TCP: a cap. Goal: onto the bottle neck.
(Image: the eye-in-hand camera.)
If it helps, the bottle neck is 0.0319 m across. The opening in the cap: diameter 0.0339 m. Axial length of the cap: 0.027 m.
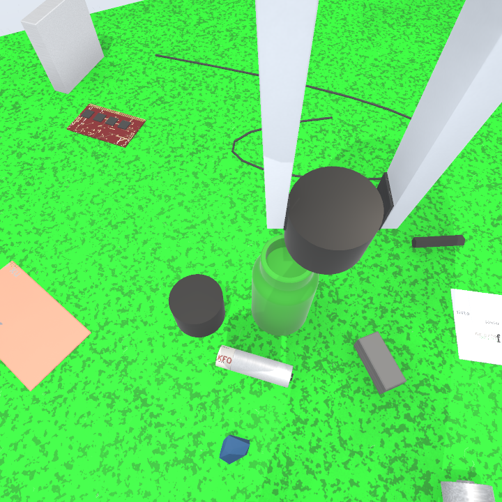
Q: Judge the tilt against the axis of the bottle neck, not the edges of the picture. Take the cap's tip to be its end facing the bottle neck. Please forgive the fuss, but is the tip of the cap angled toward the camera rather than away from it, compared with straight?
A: No
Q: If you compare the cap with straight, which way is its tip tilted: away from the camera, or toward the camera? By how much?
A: Away from the camera, 8.4 degrees
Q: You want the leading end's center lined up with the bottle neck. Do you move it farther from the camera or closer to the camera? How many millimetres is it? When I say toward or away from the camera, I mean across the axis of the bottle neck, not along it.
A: 11.3 mm farther
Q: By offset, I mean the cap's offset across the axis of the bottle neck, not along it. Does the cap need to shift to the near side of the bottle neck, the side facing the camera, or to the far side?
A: far
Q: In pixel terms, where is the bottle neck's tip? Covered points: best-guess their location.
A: (288, 257)
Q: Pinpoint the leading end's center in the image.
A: (324, 236)
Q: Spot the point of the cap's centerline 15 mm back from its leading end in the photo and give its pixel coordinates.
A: (330, 221)
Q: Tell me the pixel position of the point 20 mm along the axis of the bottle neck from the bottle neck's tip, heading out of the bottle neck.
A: (291, 238)
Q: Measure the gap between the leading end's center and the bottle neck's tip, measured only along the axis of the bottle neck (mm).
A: 45.1
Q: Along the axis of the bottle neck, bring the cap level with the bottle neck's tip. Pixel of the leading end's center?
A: (311, 280)
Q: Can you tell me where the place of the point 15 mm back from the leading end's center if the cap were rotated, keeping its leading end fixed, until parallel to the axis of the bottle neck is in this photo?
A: (331, 216)
